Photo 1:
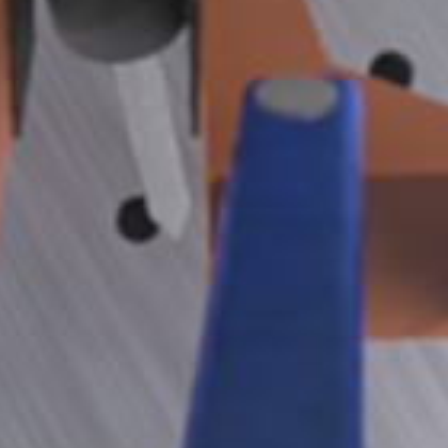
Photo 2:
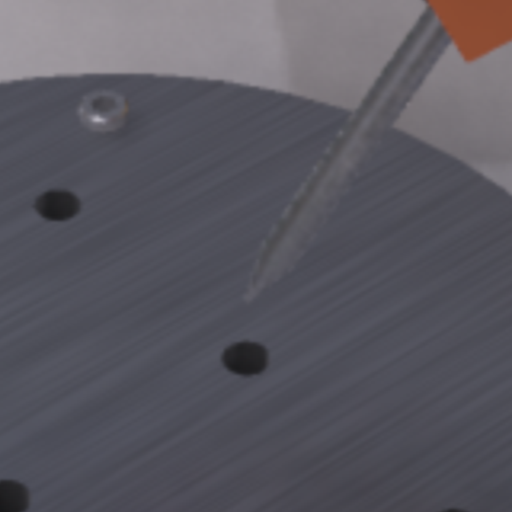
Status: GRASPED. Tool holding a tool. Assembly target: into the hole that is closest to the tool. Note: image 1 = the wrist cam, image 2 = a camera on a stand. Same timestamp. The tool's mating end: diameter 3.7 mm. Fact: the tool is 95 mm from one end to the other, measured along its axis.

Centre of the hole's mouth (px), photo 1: (138, 219)
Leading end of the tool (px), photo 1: (176, 236)
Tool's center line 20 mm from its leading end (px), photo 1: (149, 122)
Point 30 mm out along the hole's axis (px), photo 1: (132, 241)
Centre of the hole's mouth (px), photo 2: (246, 358)
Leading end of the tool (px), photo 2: (246, 300)
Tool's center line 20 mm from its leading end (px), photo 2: (359, 137)
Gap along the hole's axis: 12 mm
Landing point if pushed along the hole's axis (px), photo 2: (244, 386)
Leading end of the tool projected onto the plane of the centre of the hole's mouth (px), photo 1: (176, 229)
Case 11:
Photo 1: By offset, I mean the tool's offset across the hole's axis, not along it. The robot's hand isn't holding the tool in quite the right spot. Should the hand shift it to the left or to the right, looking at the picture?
It should shift it to the left.
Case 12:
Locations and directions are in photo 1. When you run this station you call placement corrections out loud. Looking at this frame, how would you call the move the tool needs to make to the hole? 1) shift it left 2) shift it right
1
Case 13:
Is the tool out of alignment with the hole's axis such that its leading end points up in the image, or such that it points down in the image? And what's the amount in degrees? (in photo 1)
33° down
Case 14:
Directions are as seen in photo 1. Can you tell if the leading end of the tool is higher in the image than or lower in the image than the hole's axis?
Lower
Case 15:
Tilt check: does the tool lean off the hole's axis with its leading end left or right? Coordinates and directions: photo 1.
Right
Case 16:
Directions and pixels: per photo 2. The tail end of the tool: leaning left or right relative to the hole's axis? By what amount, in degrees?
30° right
